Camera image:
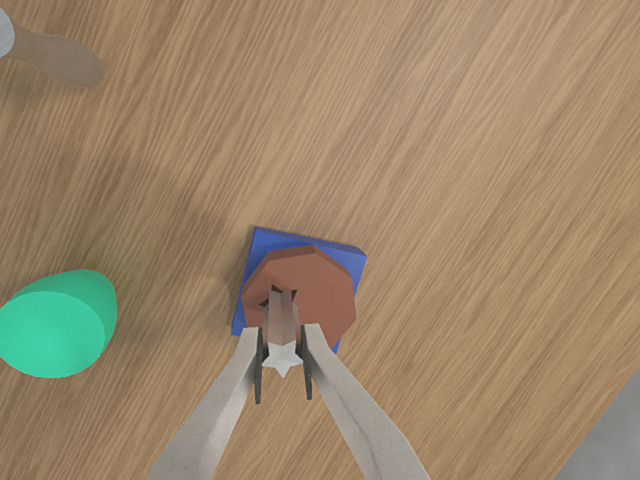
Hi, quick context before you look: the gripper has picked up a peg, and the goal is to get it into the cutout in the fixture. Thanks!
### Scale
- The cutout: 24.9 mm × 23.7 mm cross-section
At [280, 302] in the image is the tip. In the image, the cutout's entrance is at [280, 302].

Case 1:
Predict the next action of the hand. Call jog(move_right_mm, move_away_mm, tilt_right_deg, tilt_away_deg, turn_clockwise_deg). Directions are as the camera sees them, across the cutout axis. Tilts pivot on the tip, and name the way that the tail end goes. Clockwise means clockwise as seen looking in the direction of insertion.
jog(-0.1, 0.3, 0, 0, 16)

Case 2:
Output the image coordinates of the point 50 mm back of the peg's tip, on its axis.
[282, 349]

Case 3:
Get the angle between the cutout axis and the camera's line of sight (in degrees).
25.4°

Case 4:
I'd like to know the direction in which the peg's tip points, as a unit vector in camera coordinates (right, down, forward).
[-0.12, -0.27, 0.96]

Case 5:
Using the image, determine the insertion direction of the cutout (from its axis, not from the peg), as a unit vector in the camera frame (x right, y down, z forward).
[-0.12, -0.27, 0.96]

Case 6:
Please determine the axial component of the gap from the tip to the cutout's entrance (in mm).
0 mm

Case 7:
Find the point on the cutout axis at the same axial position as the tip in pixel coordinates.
[280, 302]

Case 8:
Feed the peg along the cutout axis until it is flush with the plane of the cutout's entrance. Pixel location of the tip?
[280, 302]

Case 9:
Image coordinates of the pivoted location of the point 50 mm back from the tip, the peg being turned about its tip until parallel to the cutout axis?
[282, 349]
